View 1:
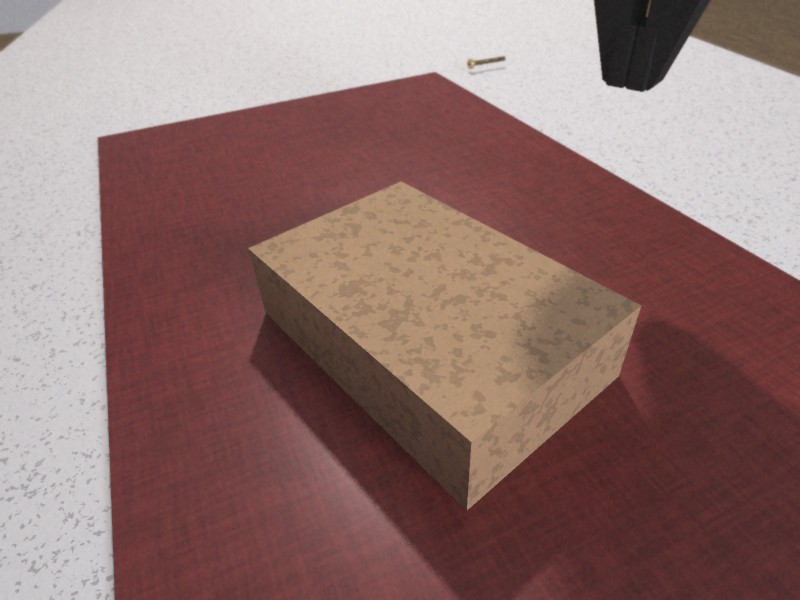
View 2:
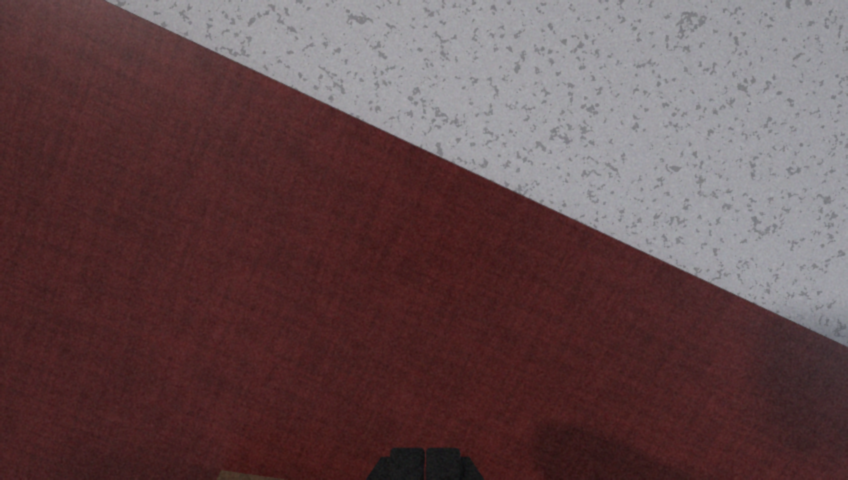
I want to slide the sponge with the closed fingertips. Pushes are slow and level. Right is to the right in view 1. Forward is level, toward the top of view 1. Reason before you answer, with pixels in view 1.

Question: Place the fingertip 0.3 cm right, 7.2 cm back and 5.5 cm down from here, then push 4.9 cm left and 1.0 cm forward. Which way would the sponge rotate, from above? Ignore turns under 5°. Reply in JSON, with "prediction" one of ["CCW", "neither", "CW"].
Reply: Center of mass: (426, 309)
Path: (677, 340) to (513, 323)
The line of the push goes through the center of mass.
The fingertip meets that side 52° from head-on, so it slides along it, and the force ends up left of the center of mass.
That turns it clockwise.
Answer: {"prediction": "CW"}
